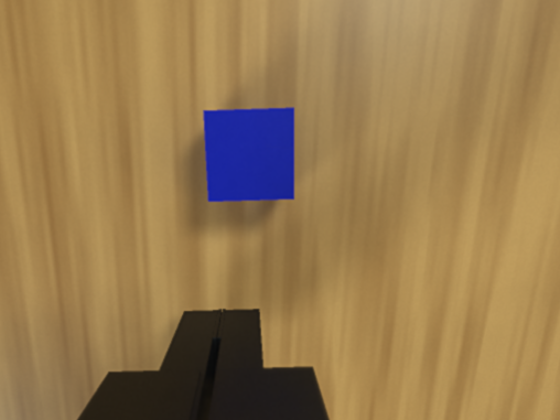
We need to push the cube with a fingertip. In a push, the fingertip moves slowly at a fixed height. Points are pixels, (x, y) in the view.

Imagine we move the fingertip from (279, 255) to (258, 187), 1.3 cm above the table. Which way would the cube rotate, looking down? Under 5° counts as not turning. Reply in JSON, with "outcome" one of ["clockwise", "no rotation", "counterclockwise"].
{"outcome": "no rotation"}
